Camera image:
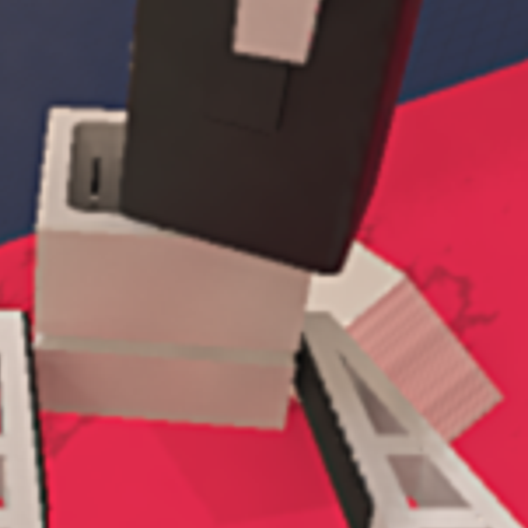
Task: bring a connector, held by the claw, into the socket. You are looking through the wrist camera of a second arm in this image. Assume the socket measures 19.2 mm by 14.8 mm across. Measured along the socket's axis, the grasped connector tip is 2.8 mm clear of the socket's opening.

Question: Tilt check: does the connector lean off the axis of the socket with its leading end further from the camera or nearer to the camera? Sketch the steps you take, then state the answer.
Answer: If it were straight, the connector would be seen about 55° from end-on
It's seen about 52° from end-on
Its tail end leans 55 - 52 = 3° nearer to the camera, so its leading end points further from the camera
So: further
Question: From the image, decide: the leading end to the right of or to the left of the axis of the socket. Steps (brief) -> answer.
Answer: Leading end at (247, 198), socket at (174, 169)
Gap along the axis ≈ 2.8 mm
Pushed straight in, it lands at (243, 225)
Its miss has a component of 75.0 px to the right
Scale that way ≈ 11.58 px/mm
Offset = 75.0 / 11.58 = 6.5 mm
So: right
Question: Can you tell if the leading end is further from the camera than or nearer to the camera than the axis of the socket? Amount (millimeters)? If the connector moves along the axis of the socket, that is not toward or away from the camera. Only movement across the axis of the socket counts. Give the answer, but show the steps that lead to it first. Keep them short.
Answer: Leading end at (247, 198), socket at (174, 169)
Gap along the axis ≈ 2.8 mm
Pushed straight in, it lands at (243, 225)
Its miss has a component of 47.8 px nearer to the camera
Scale that way ≈ 6.59 px/mm
Offset = 47.8 / 6.59 = 7.3 mm
So: 7.3 mm nearer
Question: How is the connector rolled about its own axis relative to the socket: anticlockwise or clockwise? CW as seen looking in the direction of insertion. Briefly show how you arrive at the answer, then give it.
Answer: Across its leading end, its midline runs from (141, 169) to (360, 229)
Matched to the socket, that would run from (134, 190) to (362, 206)
So it's rolled about 19° clockwise
So: clockwise
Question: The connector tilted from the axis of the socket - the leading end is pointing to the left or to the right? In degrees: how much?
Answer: 1 deg left
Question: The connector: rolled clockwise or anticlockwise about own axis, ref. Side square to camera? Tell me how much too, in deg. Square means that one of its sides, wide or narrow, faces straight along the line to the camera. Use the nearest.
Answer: 11 deg clockwise
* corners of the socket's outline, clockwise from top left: (72, 119), (276, 130), (289, 225), (64, 211)
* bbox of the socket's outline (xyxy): [64, 119, 289, 225]
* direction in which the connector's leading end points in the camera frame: [0.01, 0.77, 0.64]
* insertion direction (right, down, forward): [0.02, 0.80, 0.60]
